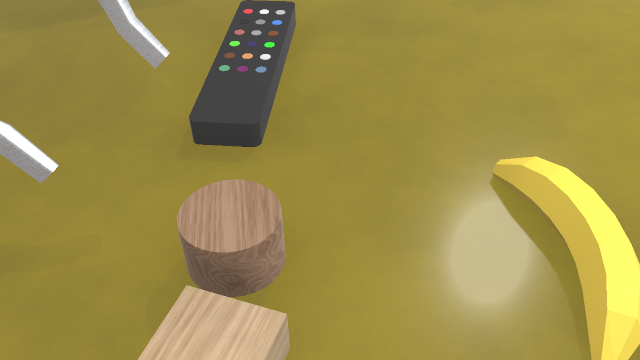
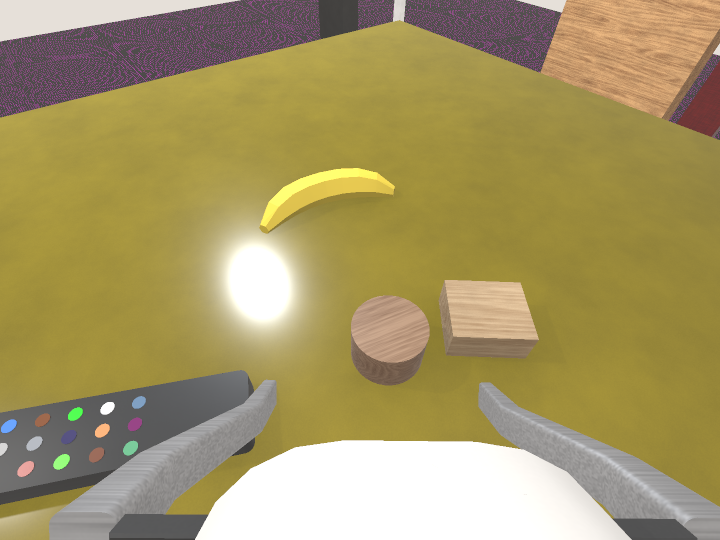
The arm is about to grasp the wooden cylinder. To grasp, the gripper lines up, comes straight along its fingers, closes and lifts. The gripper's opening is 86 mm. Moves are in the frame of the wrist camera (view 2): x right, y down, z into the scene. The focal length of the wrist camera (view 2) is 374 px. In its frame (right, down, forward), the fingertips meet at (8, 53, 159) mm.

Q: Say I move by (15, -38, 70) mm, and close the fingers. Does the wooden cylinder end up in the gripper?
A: No
